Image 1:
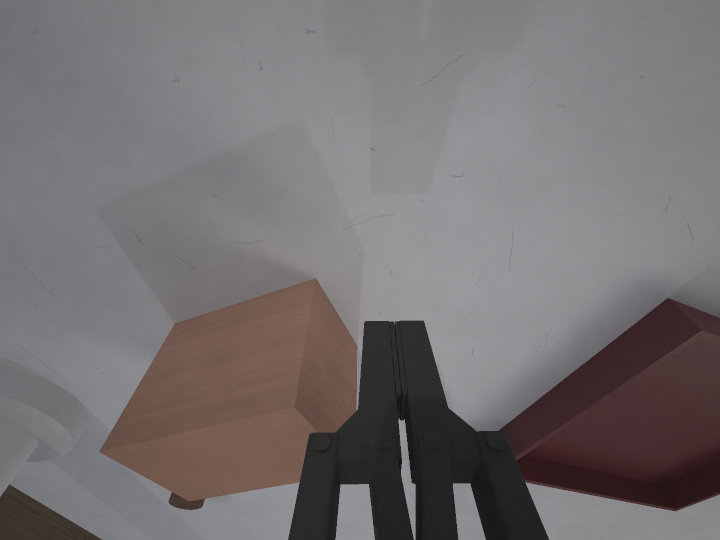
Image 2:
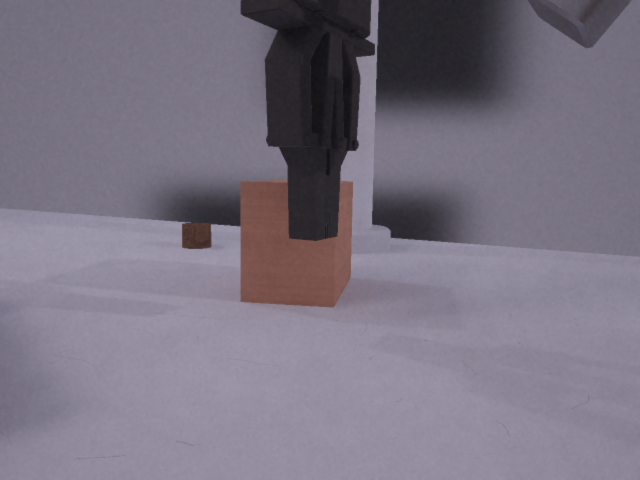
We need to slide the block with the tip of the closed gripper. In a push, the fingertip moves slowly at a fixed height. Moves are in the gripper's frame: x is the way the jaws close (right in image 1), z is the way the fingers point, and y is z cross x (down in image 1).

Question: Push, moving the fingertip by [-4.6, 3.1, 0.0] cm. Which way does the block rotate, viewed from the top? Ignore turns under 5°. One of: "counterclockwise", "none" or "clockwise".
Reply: none

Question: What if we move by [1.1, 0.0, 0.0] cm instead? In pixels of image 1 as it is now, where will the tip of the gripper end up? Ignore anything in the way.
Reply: [423, 334]

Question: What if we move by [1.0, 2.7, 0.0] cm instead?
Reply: [414, 378]

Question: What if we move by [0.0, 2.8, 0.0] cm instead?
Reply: [391, 379]

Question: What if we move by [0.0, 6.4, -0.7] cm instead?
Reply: [389, 437]

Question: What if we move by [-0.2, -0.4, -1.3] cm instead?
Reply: [390, 357]

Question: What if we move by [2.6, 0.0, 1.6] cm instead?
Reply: [454, 304]

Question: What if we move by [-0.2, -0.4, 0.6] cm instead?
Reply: [387, 316]

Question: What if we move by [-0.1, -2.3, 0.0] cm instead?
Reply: [393, 287]
